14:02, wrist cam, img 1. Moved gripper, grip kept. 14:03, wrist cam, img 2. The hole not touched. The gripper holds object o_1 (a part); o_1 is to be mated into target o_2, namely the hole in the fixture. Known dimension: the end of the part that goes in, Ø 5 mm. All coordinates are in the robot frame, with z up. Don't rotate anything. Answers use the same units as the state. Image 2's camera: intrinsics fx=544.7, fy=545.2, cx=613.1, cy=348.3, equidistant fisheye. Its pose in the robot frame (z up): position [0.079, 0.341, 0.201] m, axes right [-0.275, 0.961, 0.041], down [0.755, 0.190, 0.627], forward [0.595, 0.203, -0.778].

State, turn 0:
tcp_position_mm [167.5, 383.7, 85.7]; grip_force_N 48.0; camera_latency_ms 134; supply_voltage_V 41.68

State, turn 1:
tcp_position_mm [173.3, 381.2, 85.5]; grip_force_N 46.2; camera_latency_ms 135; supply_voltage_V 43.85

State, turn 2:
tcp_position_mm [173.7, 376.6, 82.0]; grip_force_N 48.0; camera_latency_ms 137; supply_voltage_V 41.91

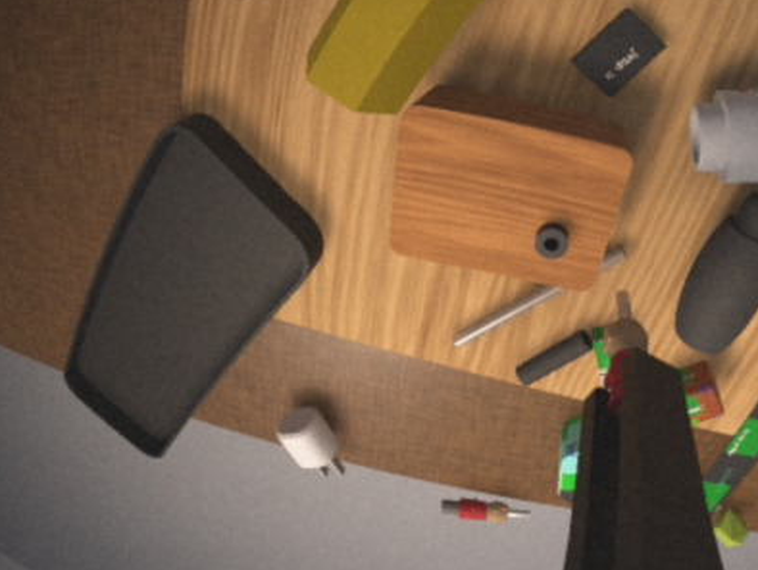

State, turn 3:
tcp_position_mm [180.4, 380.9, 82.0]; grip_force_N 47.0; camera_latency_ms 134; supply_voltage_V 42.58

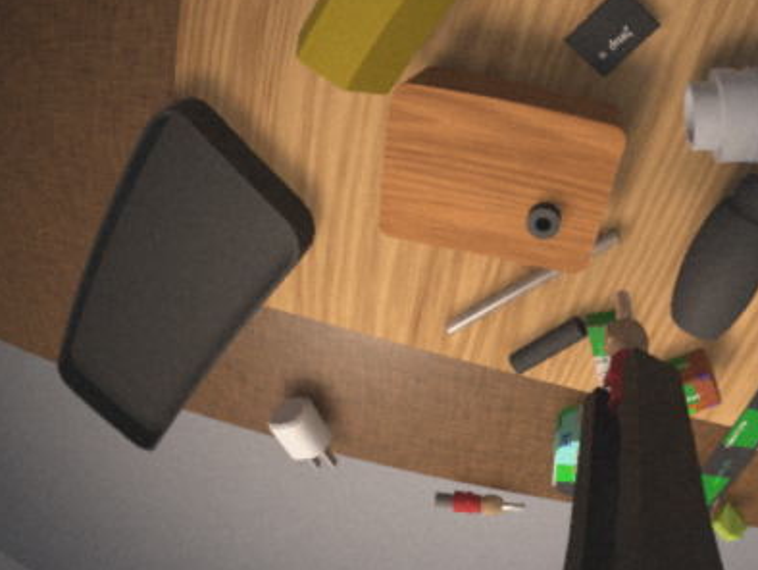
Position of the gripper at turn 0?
[167.5, 383.7, 85.7]
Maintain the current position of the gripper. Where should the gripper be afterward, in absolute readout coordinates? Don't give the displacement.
[180.4, 380.9, 82.0]
